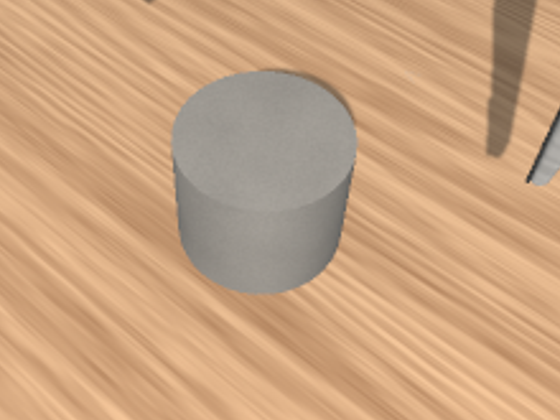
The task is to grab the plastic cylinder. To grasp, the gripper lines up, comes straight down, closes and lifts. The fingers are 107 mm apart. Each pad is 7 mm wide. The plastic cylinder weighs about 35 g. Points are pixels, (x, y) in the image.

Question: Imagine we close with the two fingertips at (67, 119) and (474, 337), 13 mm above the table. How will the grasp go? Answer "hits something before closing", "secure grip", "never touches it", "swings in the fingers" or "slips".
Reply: secure grip
